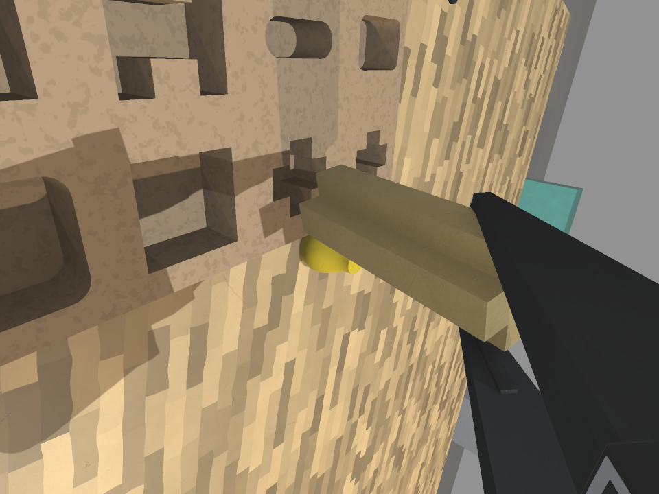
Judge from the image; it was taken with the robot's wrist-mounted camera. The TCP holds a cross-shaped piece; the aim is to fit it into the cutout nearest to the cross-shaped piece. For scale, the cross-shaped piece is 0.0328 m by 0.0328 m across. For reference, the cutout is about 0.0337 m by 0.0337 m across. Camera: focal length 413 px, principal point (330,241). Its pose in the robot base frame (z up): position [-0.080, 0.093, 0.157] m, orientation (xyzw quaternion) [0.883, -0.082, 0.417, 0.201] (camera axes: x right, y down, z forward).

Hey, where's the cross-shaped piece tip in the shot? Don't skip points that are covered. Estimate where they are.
(333,204)

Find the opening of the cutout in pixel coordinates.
(301,177)

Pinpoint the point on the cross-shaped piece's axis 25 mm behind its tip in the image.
(370,222)

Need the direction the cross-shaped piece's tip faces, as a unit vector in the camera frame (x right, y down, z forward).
[-0.57, -0.34, 0.75]

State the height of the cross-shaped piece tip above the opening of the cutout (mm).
16

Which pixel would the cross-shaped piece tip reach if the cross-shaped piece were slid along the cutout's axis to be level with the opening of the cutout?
(306,196)

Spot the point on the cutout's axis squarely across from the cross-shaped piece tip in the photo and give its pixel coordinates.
(329,185)

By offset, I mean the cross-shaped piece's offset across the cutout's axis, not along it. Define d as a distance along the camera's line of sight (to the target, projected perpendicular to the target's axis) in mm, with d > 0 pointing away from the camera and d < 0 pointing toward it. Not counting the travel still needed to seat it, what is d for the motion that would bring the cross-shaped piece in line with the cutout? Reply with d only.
-7

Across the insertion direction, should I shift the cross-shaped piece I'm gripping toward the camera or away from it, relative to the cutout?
I should shift it toward the camera.

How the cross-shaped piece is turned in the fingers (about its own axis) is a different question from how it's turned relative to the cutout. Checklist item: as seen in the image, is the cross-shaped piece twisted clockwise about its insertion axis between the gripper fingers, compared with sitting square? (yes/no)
No

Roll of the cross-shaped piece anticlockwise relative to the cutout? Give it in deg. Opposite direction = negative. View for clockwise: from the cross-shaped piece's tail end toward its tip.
+9.8

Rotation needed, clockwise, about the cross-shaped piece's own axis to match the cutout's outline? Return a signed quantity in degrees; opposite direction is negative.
+9.8

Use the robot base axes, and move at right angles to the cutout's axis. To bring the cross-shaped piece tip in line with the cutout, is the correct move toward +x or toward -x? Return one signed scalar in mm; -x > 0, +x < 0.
+3

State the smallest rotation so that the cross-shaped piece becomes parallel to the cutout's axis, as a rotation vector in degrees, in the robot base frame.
[1, 15, 0]

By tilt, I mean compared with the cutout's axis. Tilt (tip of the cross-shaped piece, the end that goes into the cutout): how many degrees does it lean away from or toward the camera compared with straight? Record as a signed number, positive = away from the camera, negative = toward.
14.7°

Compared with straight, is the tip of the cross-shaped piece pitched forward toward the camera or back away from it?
The tip is pitched back away from the camera.

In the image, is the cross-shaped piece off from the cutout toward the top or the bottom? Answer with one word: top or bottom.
bottom

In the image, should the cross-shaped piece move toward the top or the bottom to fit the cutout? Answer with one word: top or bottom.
top

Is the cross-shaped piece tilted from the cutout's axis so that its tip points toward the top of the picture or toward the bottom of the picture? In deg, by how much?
4.9° up

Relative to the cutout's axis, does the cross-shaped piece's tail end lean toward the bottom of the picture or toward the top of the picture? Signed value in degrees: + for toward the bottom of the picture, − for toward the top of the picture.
+4.9

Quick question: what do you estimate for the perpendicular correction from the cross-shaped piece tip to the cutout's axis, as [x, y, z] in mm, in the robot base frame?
[-3.2, 9.4, 0.0]
